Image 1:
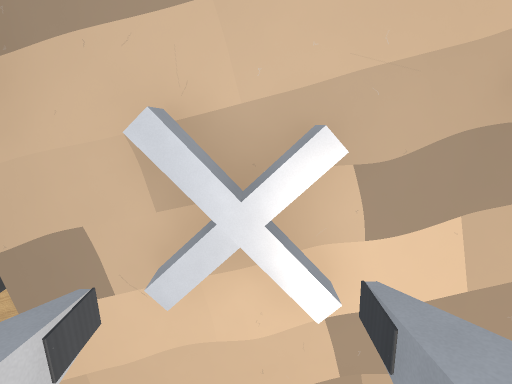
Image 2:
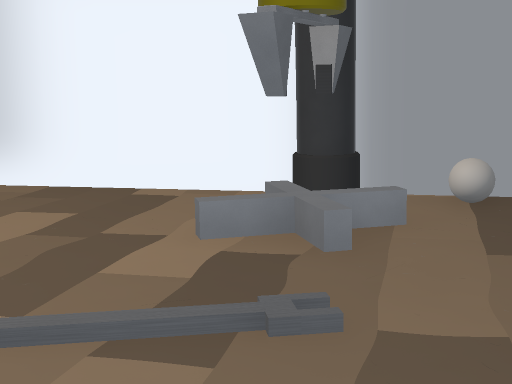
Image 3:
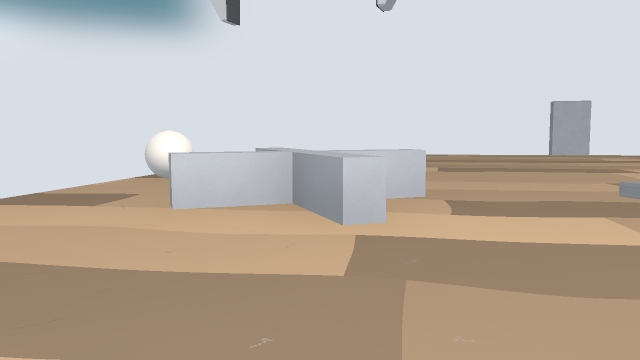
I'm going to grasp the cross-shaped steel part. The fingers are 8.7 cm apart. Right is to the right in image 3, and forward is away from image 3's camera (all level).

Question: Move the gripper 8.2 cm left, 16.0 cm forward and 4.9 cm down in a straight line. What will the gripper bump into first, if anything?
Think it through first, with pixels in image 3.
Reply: Path of the gripper's tip: (302, 16) to (215, 116)
Height above the table: 10.2 cm to 5.3 cm
Nothing is in the way.
Answer: Nothing
